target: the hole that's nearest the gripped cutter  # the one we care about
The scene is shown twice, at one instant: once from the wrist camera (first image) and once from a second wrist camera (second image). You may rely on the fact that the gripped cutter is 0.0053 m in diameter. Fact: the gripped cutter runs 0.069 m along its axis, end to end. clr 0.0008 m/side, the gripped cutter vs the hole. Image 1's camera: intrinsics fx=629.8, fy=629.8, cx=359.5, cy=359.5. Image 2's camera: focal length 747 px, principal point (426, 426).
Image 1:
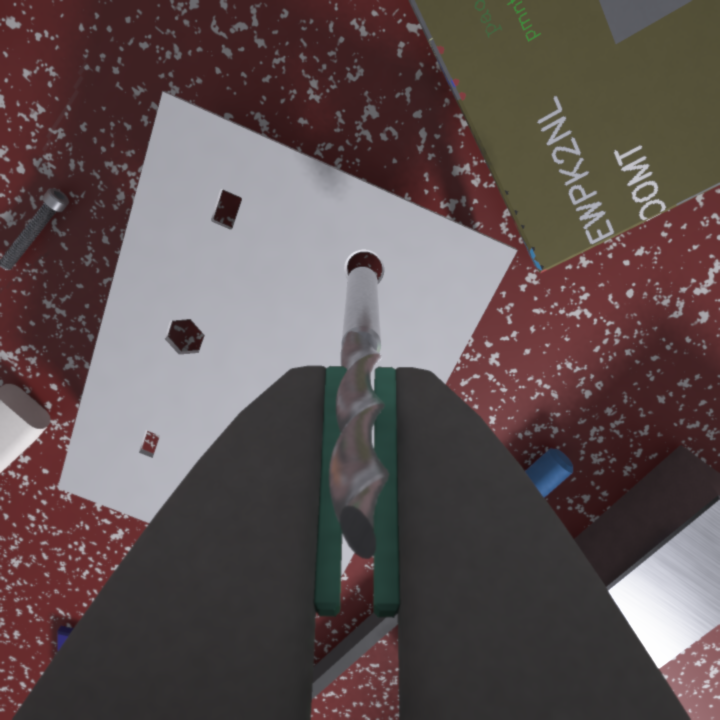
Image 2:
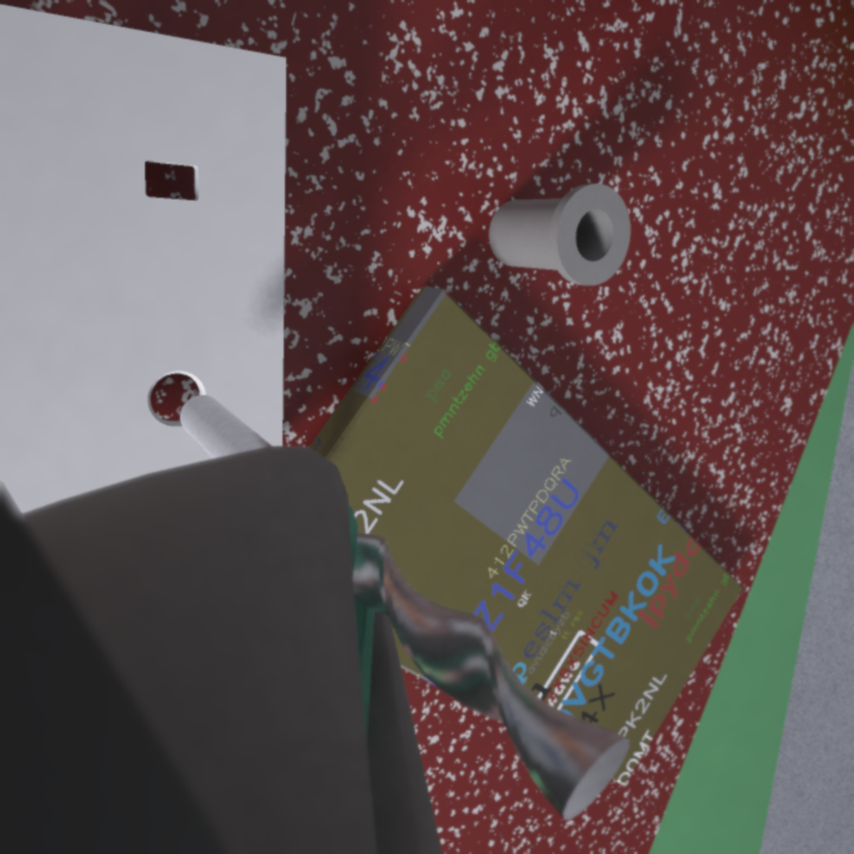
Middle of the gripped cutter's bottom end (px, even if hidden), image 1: (362, 280)
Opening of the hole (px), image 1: (364, 269)
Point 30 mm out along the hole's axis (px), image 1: (349, 323)
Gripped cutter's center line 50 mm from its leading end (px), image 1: (360, 413)
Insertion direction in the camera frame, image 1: [0.08, -0.40, 0.91]
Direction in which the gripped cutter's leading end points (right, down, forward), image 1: [0.01, -0.39, 0.92]
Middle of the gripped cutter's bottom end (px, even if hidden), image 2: (200, 414)
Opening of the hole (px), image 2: (177, 398)
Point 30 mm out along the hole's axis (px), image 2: (248, 456)
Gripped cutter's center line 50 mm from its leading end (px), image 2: (405, 602)
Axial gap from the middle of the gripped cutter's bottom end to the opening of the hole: 9.3 mm
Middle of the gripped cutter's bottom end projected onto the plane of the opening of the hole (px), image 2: (182, 399)
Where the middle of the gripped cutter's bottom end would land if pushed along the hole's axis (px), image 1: (366, 267)

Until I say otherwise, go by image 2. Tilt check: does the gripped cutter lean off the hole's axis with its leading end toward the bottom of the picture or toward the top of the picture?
Up

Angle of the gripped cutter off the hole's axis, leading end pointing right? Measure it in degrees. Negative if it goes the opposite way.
-2

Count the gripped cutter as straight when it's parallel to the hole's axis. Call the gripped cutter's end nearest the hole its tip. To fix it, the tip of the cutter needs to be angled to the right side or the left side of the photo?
It needs to be angled to the right side.

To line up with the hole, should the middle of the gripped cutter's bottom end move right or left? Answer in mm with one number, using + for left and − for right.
0.6
